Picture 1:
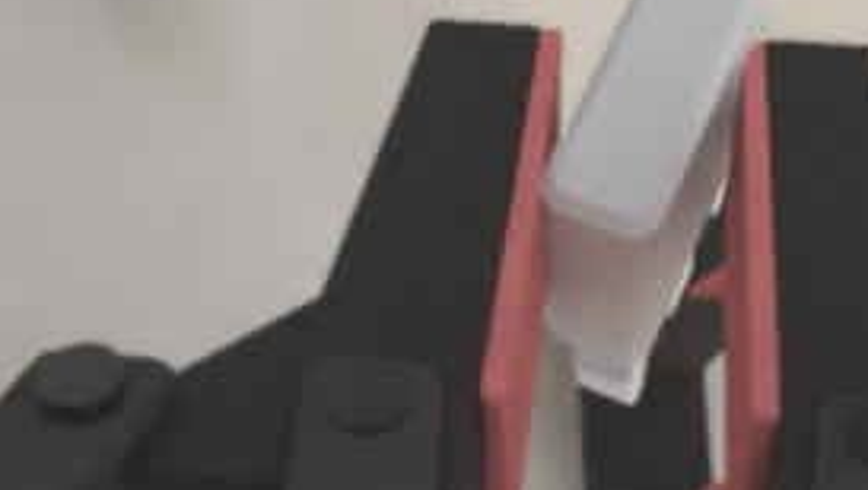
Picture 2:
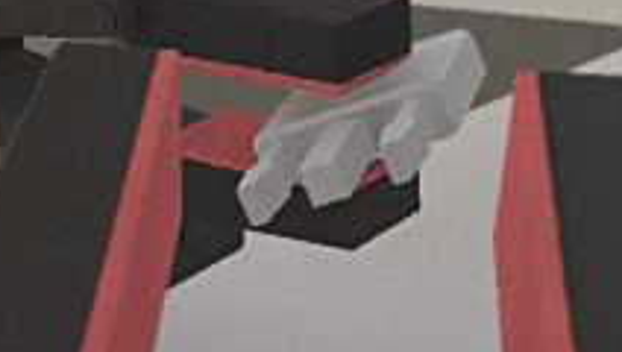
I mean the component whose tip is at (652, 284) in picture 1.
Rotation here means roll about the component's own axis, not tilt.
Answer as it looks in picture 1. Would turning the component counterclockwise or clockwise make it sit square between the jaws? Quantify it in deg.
19° counterclockwise
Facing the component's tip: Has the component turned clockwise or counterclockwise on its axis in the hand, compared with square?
counterclockwise
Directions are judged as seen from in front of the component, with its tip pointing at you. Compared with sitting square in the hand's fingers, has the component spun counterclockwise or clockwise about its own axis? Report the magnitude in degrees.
19° counterclockwise
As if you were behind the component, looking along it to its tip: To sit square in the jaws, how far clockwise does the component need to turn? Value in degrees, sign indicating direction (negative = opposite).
-19
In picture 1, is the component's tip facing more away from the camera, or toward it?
away
